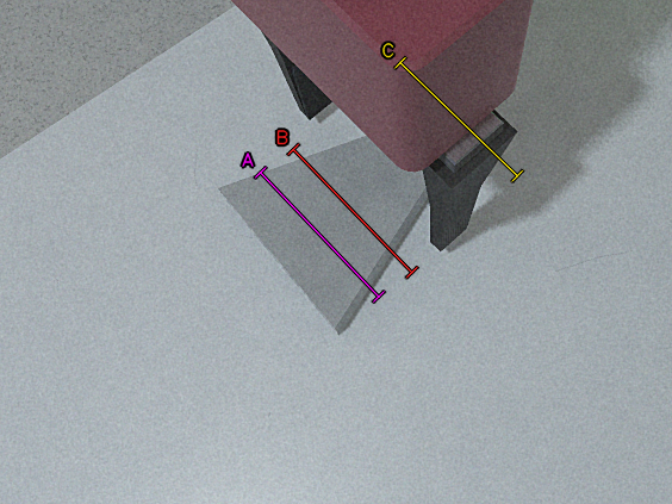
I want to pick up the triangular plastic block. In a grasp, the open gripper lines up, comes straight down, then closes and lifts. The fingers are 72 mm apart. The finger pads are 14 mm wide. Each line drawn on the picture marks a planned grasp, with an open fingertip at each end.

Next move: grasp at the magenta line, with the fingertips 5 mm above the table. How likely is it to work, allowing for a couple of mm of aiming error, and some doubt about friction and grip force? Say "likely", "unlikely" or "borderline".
likely
